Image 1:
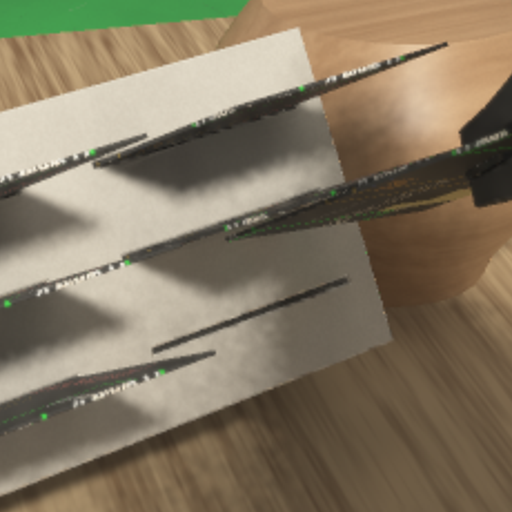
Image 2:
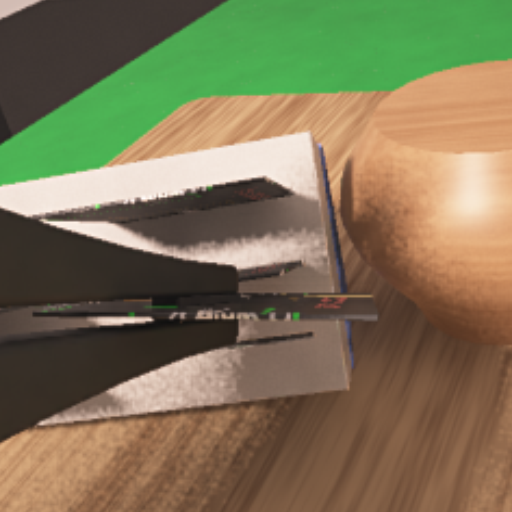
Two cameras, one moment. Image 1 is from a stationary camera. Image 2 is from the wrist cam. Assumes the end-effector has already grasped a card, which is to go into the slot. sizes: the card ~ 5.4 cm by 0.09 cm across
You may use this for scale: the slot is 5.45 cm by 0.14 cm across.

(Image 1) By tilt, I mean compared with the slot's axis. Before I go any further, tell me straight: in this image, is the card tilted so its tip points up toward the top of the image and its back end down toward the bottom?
No
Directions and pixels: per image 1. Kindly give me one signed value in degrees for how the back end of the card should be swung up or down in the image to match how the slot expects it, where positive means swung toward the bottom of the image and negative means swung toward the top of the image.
+2.7°
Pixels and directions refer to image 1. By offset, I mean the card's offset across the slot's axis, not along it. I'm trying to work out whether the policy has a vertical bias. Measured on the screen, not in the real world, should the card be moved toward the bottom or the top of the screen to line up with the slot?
Bottom
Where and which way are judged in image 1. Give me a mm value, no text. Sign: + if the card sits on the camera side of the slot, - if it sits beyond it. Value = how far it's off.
-16.9
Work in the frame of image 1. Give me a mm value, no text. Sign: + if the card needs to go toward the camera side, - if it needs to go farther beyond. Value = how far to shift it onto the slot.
16.9
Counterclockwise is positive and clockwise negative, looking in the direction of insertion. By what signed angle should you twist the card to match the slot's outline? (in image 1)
+8.4°
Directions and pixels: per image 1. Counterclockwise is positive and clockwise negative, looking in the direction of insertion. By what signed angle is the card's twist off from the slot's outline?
-8.4°
